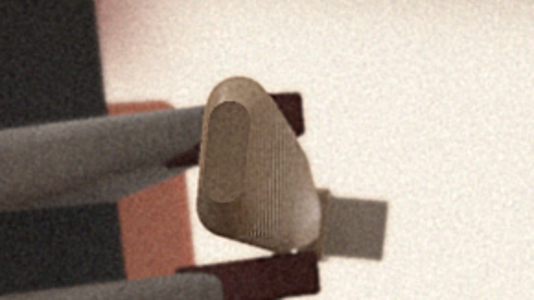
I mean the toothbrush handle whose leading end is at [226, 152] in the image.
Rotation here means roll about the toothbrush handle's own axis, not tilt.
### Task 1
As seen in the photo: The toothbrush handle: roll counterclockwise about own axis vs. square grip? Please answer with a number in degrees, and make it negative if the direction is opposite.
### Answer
-11.8
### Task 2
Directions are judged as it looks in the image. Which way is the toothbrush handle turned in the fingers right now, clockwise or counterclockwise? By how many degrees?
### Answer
11.8 deg clockwise
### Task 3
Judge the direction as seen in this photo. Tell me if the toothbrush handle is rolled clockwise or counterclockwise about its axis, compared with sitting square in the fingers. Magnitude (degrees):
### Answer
11.8 deg clockwise
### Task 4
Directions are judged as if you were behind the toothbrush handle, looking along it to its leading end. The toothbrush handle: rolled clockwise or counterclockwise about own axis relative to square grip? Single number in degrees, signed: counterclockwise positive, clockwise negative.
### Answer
11.8
